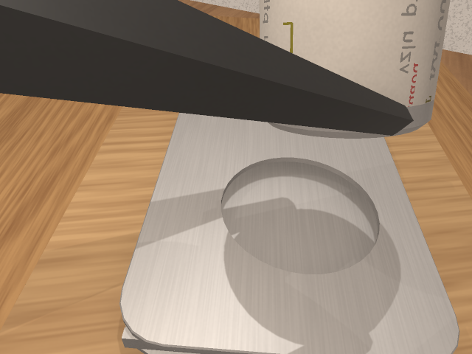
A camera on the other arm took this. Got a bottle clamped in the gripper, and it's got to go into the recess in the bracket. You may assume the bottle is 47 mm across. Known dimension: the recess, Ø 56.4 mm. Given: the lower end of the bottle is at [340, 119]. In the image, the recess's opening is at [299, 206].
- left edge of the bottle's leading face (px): [269, 117]
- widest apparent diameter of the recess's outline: 161 px
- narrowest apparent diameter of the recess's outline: 113 px
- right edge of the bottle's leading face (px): [421, 121]
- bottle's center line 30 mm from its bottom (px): [348, 6]
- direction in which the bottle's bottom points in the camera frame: [0.03, 0.93, 0.36]
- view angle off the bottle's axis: 78°
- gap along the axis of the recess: 37.4 mm
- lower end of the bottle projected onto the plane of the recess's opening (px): [316, 206]
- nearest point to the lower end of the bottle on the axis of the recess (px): [319, 118]
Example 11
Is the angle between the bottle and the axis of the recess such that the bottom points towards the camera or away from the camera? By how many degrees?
towards, 19°
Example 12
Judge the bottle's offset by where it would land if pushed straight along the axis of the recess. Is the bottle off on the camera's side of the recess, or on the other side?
the other side
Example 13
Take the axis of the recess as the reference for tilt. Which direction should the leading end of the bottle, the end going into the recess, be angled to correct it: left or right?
left
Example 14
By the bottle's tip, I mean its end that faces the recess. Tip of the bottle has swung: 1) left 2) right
2
